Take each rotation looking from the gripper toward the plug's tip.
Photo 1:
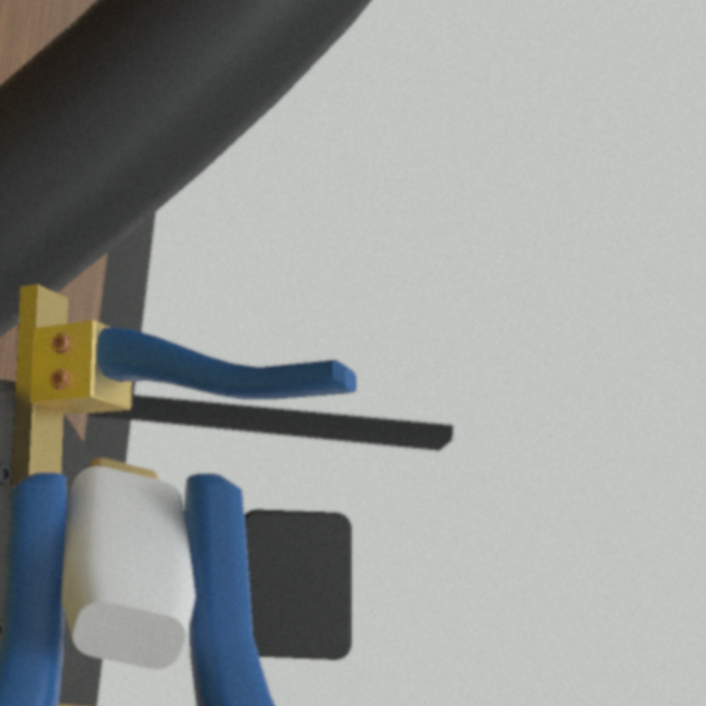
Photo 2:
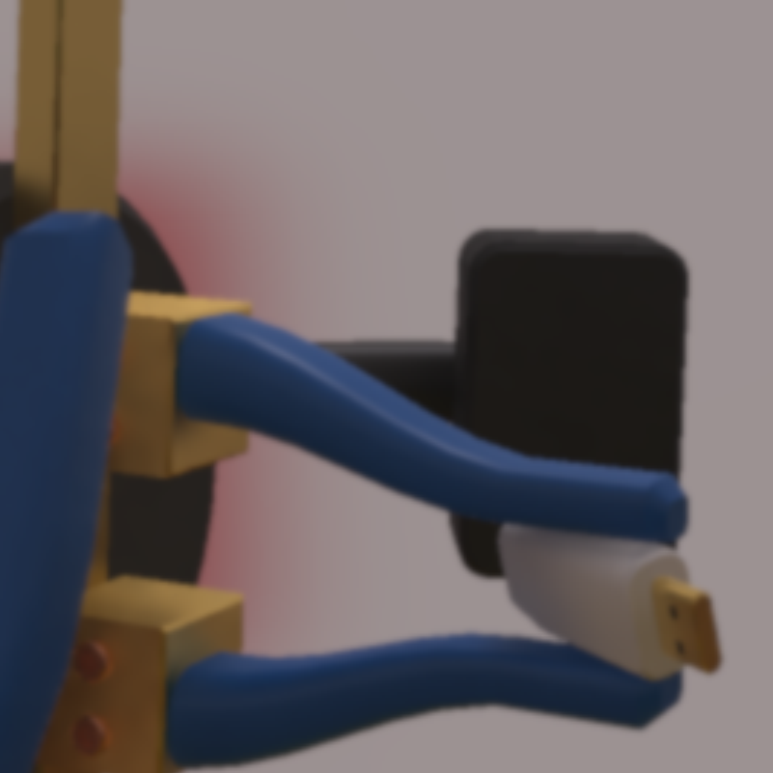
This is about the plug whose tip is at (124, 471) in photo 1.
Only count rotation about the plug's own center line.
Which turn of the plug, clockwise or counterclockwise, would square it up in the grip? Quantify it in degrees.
14.7 degrees counterclockwise
